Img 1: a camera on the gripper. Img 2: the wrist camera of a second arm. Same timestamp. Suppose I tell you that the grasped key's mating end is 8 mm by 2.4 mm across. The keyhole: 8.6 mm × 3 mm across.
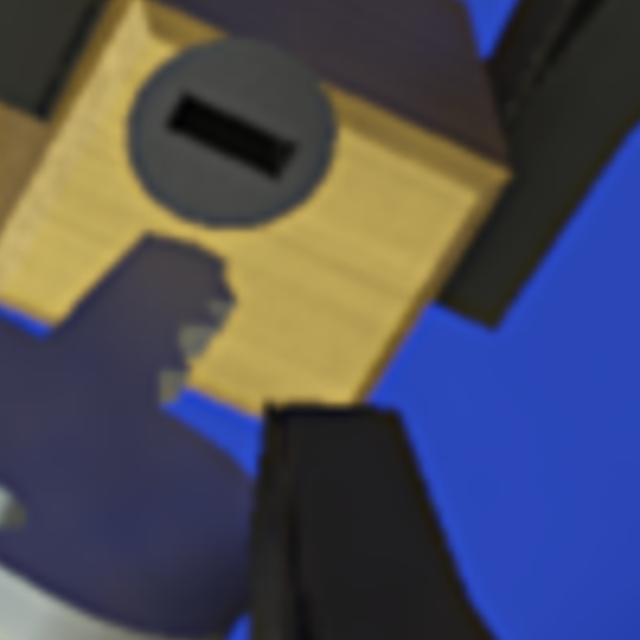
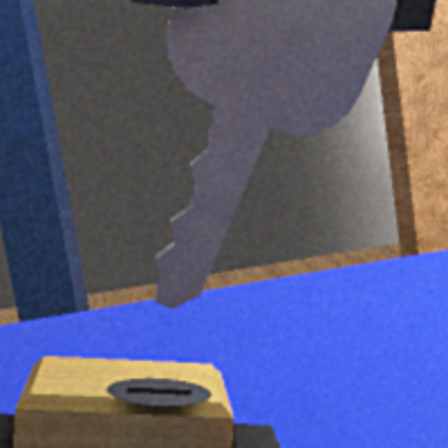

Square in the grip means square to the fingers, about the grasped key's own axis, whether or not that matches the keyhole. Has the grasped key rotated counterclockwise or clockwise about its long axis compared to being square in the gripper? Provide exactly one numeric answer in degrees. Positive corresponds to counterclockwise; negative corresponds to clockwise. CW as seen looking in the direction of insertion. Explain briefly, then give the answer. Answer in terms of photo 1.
Across its leading end, its midline runs from (187, 256) to (220, 276)
Square in the fingers, that would run from (184, 263) to (222, 269)
So it's rolled about 23° clockwise
=> -23
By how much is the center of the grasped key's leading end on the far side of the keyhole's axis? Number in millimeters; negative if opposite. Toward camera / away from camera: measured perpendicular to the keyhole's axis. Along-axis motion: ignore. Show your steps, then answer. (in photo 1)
Photo 1: leading end at (203, 266), keyhole at (231, 136)
Photo 2: leading end at (163, 303), keyhole at (159, 391)
Let g be the gap along the axis, d the offset away from photo 1's camera, and s the offset to the right in photo 1
s ≈ -2.2 mm
In photo 1 it looks 8.0 mm out along the axis: 0.43 g + 0.9 d + 0.01 s = 8.0
In photo 2 it looks 11.8 mm out along the axis: 0.97 g + 0.22 d - 0.14 s = 11.8
Solving: g = 11.0 mm, d = 3.6 mm
=> 3.6
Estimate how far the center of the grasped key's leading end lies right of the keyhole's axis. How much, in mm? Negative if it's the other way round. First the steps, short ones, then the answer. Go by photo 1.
Leading end at (203, 266), keyhole at (231, 136)
Gap along the axis ≈ 11.1 mm
Pushed straight in, it lands at (200, 187)
Its miss has a component of 33.5 px left
Scale that way ≈ 15.28 px/mm
Offset = 33.5 / 15.28 = 2.2 mm
=> -2.2
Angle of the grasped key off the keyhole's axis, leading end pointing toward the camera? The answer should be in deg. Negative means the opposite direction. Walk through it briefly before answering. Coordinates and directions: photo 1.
Leading end at (203, 266)
30 mm back along its center line: (75, 414)
If it were straight, that would be at (214, 526)
The difference has a component of 104.2 px toward the camera
At about 16.01 px/mm, that's 104.2 / 16.01 = 6.5 mm
Its back end leans asin(6.5 / 30) = 13° that way, so its leading end points away from the camera
=> -13
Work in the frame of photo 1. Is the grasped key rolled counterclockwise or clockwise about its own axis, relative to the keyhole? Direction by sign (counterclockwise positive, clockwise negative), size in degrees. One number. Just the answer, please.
1
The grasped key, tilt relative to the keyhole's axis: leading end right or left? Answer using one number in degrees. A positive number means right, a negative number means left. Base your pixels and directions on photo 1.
14
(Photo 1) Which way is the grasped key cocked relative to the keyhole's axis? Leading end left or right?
right
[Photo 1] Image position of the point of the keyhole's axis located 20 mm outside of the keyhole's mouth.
(240, 280)
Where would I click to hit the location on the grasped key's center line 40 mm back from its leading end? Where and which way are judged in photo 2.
(279, 21)
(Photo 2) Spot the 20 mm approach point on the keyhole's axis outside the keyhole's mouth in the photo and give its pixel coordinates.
(168, 242)
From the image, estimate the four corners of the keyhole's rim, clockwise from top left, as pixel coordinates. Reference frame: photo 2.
(127, 387), (190, 390), (191, 395), (126, 393)
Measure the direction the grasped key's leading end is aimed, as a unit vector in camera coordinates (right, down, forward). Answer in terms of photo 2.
[-0.38, 0.90, 0.21]
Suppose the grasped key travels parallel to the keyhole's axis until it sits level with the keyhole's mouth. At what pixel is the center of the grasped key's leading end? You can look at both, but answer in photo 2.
(159, 383)
